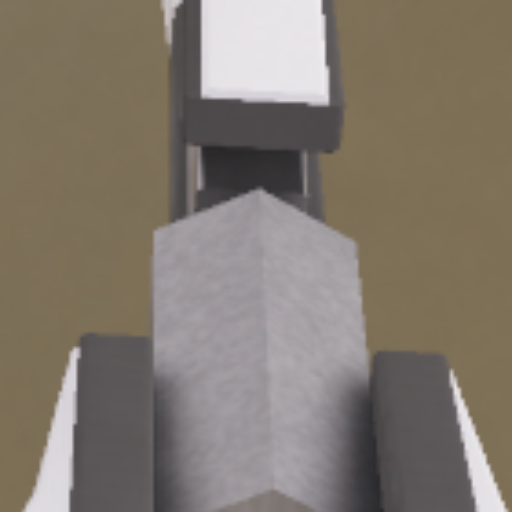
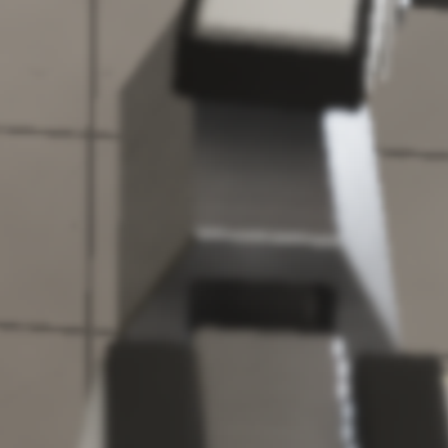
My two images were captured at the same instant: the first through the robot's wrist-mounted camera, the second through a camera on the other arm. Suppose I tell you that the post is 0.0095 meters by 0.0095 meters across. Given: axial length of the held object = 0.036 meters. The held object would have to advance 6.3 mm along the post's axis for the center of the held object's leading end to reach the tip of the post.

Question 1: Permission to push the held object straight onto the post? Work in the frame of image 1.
Yes. It's lined up and straight, so slide it straight on.
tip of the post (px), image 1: x=248, y=236
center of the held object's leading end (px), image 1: x=250, y=280
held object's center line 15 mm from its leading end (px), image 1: x=254, y=396
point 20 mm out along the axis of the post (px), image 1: x=254, y=385
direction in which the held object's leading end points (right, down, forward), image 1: [0.05, -0.54, 0.84]
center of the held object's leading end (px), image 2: x=258, y=344
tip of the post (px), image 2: x=262, y=396
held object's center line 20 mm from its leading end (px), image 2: x=249, y=198
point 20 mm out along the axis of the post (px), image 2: x=252, y=241
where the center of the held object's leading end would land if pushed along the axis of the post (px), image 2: x=262, y=396
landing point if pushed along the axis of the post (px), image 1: x=248, y=236
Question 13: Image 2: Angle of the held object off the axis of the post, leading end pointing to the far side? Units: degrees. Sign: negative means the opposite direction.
0
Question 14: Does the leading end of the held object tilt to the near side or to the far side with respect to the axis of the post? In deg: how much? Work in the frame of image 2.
0°
